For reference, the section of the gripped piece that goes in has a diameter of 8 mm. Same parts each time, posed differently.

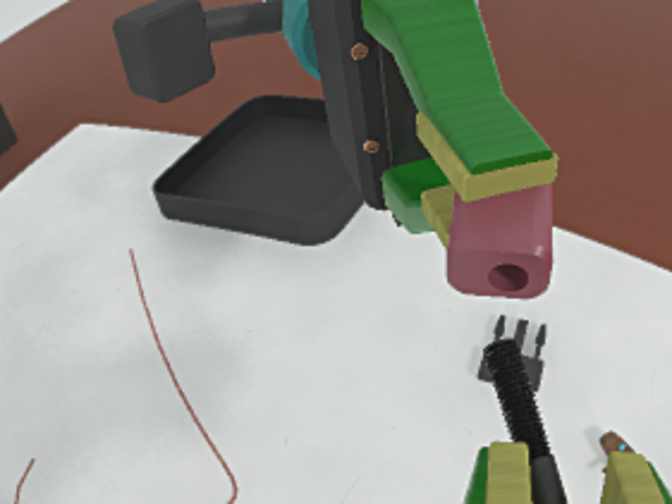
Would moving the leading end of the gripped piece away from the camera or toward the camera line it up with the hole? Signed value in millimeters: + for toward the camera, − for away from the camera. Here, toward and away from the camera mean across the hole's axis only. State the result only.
10.6
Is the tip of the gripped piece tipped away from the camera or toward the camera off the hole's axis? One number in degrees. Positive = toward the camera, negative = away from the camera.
19
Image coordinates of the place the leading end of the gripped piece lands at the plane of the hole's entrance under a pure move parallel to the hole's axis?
(501, 310)
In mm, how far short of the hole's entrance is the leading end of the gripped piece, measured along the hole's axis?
9.5 mm

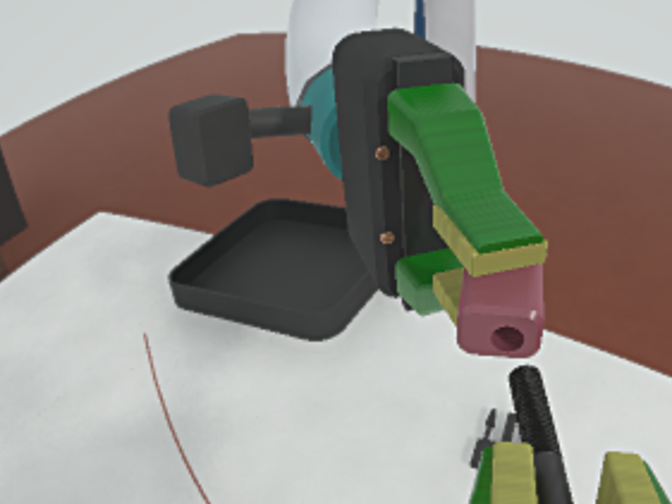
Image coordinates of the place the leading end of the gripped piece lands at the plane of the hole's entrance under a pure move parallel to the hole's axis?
(524, 340)
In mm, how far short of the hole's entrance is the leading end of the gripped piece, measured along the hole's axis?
12.7 mm

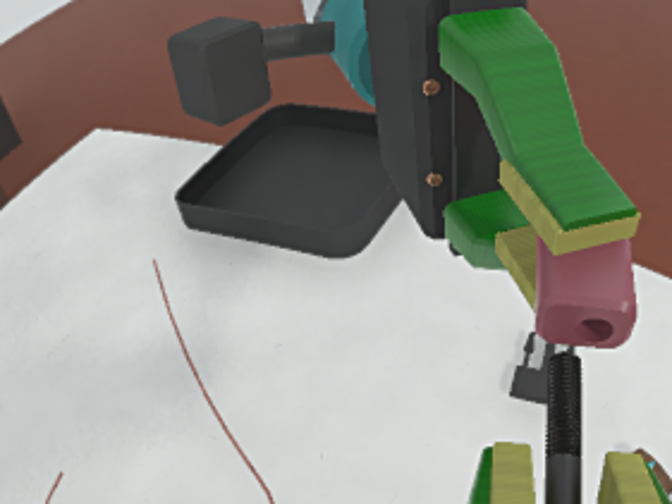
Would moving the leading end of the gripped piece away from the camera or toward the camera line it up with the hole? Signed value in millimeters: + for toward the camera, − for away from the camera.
8.5
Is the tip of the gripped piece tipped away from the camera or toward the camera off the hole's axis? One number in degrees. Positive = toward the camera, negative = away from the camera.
0
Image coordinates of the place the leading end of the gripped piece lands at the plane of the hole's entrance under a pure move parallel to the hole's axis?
(564, 353)
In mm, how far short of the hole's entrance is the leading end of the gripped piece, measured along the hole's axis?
2.0 mm
